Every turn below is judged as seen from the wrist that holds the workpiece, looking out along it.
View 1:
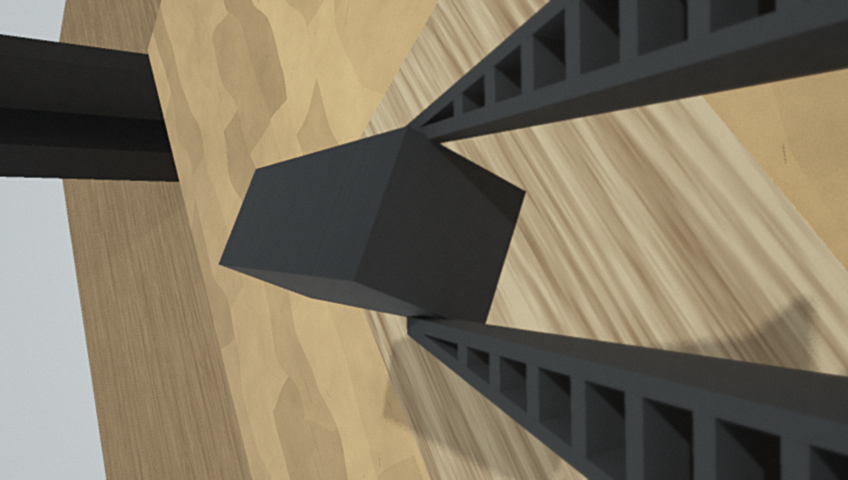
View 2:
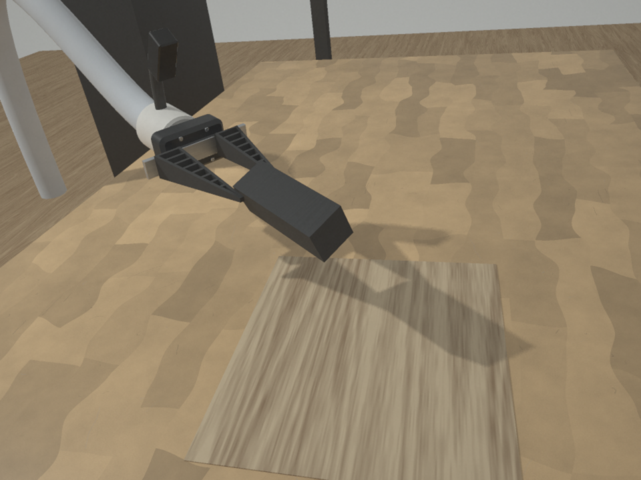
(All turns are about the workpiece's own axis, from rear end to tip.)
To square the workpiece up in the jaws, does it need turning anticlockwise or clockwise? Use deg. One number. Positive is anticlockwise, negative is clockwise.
23
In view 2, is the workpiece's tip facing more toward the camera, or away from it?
Toward
